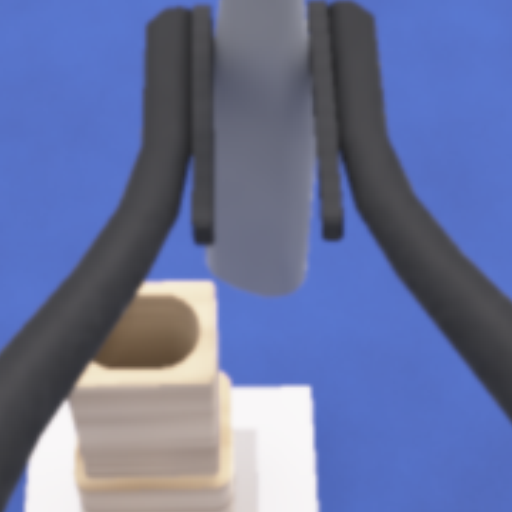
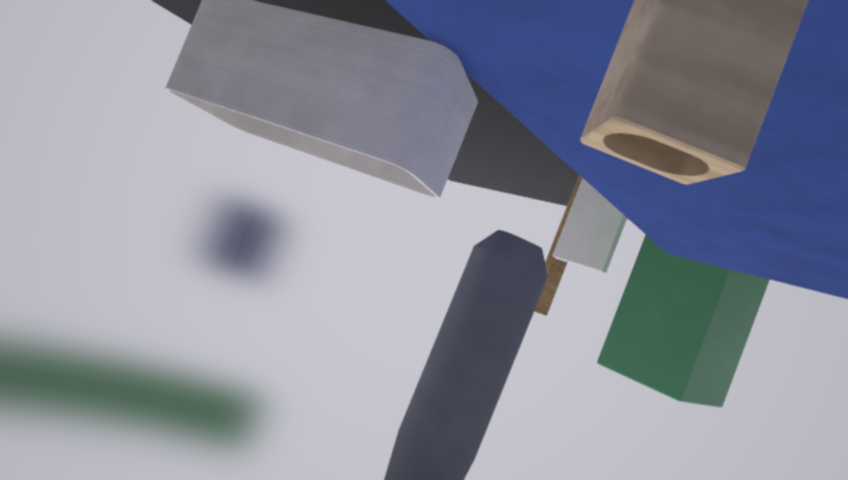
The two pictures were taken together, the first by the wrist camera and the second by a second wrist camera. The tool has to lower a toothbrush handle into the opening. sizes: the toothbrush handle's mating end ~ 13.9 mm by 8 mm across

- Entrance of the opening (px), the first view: (140, 331)
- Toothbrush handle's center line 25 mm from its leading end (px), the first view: (258, 178)
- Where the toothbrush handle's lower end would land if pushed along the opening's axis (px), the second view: (569, 111)
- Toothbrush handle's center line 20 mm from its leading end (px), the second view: (474, 351)

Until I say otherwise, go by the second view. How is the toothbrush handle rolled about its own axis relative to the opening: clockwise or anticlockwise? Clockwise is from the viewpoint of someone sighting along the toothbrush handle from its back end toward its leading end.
Clockwise

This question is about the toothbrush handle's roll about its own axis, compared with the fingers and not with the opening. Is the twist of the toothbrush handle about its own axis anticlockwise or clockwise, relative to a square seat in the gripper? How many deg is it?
Clockwise, 20 deg
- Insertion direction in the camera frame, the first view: [0.01, 0.67, 0.75]
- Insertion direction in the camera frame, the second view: [0.37, -0.93, 0.03]
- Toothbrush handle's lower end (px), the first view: (255, 278)
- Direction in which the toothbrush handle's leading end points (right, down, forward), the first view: [0.00, 0.66, 0.75]
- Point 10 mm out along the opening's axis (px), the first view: (135, 299)

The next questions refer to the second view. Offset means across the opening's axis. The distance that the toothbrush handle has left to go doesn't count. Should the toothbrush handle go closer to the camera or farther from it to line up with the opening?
Farther

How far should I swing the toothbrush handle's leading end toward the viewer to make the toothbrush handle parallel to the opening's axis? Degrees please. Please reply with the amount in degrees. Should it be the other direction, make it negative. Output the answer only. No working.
0
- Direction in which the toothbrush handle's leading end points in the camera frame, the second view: [0.38, -0.92, 0.03]

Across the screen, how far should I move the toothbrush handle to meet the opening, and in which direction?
15.5 mm to the right

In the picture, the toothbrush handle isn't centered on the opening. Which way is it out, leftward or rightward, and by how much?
Leftward, 15.5 mm
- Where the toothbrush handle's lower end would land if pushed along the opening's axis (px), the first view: (255, 353)
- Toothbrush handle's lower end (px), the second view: (520, 239)
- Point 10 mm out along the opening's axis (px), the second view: (634, 208)
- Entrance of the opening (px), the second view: (654, 155)
